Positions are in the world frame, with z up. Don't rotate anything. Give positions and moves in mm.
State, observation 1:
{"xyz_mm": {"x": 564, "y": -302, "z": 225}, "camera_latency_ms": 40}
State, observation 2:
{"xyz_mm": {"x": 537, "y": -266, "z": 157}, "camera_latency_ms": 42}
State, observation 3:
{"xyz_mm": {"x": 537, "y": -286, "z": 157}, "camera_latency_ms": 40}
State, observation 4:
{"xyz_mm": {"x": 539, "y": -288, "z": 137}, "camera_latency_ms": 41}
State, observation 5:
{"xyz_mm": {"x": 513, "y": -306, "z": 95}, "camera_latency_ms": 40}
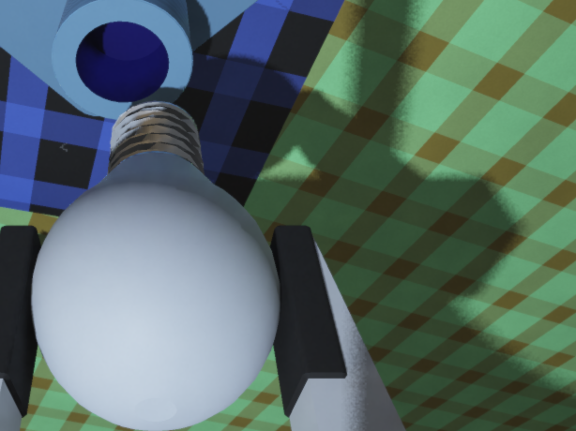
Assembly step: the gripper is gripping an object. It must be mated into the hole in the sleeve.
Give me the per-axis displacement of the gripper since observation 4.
{"x": -26, "y": -18, "z": -42}
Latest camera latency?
40 ms
